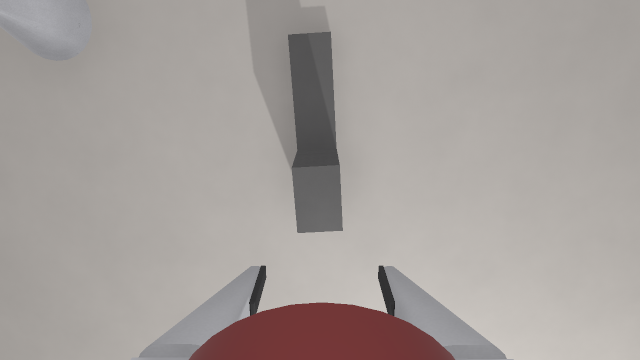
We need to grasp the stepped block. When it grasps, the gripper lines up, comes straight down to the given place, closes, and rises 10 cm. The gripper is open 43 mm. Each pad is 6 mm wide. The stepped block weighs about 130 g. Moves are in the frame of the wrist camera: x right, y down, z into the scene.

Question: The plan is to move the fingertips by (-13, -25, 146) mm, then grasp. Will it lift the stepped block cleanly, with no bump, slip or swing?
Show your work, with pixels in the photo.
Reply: Open fingertips: (278, 192) and (331, 192)
Their height above the table: 32 mm
Way in: a finger hits the stepped block at (333, 205).
Answer: No.

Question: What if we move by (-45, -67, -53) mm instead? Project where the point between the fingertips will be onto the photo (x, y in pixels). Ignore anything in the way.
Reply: (126, 42)

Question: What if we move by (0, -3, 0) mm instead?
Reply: (322, 262)

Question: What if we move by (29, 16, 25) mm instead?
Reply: (385, 292)

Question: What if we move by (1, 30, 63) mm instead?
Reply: (323, 295)

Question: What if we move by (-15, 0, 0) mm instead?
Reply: (283, 271)

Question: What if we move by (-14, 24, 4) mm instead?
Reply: (286, 327)

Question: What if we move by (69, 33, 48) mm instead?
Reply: (453, 311)

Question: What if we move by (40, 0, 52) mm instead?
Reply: (396, 245)
